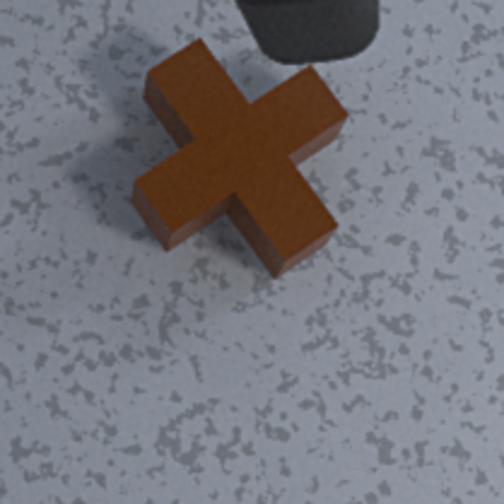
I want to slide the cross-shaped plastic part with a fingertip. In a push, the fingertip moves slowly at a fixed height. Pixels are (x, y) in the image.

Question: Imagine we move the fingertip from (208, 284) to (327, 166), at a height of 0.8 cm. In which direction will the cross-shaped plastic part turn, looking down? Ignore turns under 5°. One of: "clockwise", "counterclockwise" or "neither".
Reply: counterclockwise
